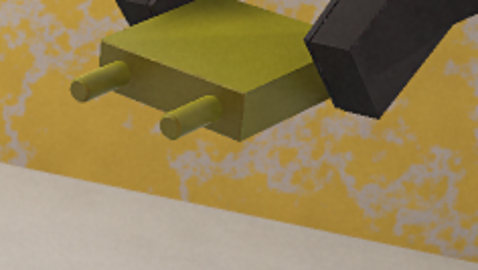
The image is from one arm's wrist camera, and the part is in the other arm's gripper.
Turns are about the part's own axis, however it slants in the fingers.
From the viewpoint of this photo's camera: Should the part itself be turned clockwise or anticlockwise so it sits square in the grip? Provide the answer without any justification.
anticlockwise

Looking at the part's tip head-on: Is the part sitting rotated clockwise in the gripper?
yes

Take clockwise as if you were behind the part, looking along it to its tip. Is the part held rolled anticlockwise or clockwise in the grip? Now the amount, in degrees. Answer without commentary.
6° anticlockwise
